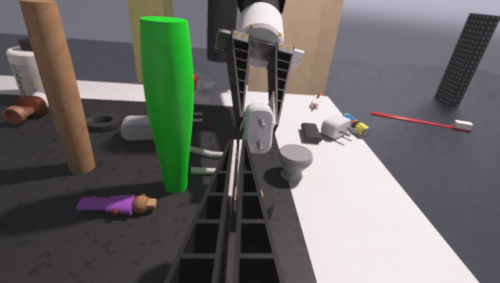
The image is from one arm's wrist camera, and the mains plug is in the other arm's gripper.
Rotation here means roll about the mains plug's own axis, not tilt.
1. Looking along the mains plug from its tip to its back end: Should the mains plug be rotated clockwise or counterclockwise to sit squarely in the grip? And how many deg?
10° clockwise
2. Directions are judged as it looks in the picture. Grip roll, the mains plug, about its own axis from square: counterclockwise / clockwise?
counterclockwise
